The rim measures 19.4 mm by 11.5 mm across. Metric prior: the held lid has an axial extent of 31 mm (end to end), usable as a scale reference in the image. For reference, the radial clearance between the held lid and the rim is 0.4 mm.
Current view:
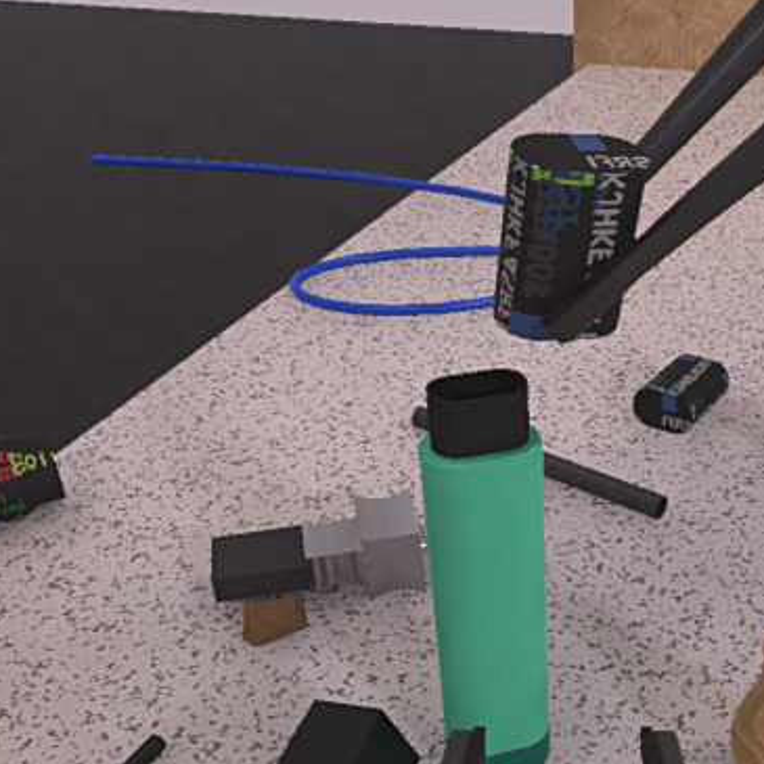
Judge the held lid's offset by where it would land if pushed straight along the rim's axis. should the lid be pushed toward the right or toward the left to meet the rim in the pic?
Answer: toward the left
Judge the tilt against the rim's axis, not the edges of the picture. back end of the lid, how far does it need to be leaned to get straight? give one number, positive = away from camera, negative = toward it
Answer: +7°
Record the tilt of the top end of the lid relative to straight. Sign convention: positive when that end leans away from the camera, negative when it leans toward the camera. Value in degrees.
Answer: -7°
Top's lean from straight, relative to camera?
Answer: 7° toward the camera.
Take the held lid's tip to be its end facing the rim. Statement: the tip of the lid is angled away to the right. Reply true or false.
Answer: false
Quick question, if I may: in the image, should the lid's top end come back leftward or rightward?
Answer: It should come back 8° leftward.
